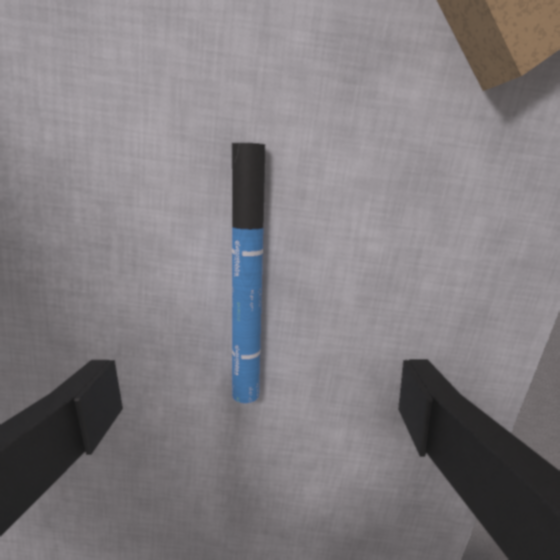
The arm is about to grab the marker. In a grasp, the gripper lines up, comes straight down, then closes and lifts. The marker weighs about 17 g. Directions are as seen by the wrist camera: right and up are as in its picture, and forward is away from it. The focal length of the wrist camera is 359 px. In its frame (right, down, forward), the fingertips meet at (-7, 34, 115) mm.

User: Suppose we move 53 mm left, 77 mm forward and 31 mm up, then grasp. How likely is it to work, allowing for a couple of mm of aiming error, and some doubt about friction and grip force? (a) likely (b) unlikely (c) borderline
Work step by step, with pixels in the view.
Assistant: Open fingertips: (86, 285) and (252, 284)
Their height above the table: 10 mm
Way in: a finger hits the marker at (251, 272).
Answer: b
